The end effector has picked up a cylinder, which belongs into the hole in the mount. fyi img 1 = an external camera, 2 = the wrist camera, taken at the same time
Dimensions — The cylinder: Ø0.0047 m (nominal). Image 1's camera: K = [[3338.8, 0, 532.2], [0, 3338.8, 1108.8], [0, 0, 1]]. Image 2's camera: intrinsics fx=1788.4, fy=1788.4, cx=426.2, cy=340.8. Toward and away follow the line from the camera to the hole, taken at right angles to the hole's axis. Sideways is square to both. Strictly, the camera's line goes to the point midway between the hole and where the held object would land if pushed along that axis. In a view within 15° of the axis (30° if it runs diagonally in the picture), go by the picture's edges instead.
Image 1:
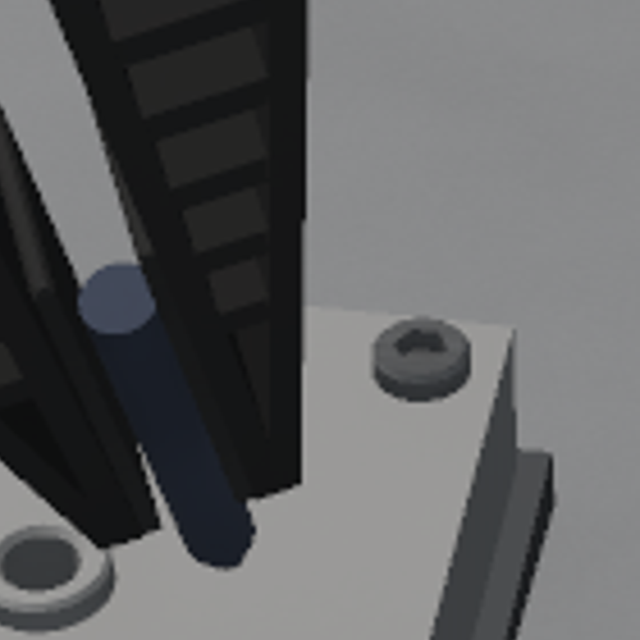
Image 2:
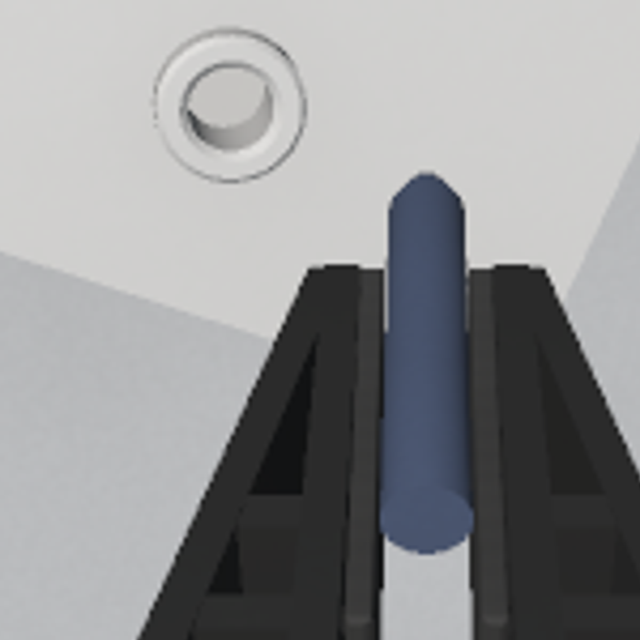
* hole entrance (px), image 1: (40, 557)
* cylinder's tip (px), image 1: (228, 555)
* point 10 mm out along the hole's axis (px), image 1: (19, 439)
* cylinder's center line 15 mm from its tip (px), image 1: (176, 433)
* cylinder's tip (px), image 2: (426, 187)
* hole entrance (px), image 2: (232, 112)
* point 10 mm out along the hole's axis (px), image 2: (248, 159)
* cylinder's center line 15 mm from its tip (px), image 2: (426, 337)
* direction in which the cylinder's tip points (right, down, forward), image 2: [0.00, -0.62, 0.78]
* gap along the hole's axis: 1.9 mm
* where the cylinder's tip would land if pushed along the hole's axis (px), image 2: (421, 178)
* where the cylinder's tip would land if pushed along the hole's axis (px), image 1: (230, 576)

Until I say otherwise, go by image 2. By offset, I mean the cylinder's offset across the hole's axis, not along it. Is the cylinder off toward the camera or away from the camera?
away from the camera

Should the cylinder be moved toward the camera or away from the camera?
toward the camera

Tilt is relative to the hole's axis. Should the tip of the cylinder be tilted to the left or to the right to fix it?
The tip should be tilted to the left.

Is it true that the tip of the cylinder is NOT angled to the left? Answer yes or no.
yes

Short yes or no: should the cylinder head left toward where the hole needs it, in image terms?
Yes

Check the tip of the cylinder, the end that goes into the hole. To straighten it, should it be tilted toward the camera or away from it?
Away from it

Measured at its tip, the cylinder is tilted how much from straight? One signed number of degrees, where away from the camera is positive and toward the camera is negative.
-11°

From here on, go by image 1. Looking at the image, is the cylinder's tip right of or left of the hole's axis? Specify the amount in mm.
12.0 mm right

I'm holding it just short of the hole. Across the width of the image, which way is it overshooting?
To the right.
